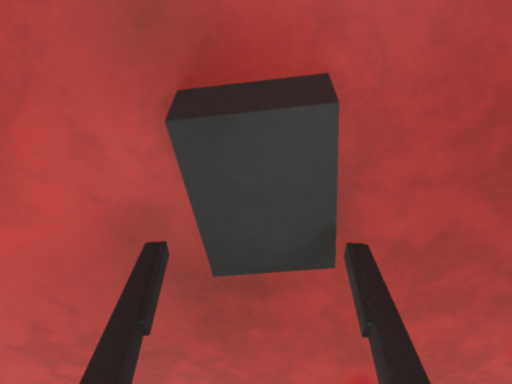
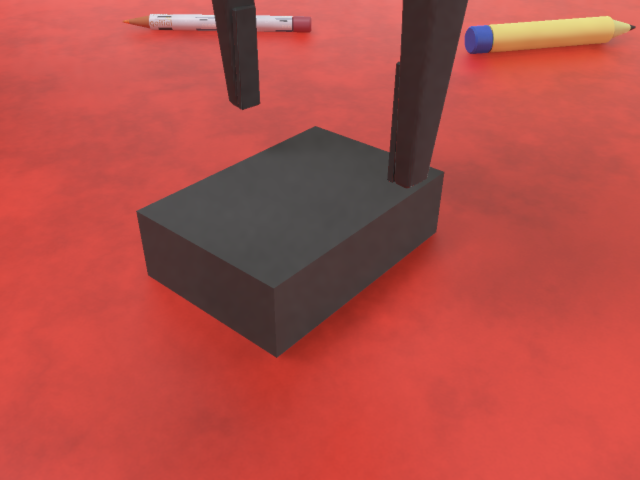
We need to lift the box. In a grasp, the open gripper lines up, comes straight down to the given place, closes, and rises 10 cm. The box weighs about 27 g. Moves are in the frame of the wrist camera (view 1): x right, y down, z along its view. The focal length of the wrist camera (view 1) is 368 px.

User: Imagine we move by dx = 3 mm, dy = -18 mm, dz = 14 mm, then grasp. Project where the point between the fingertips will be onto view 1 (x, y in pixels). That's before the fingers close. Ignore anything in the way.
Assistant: (263, 197)

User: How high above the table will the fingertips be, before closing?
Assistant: 19 mm

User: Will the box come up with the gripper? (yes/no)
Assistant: yes
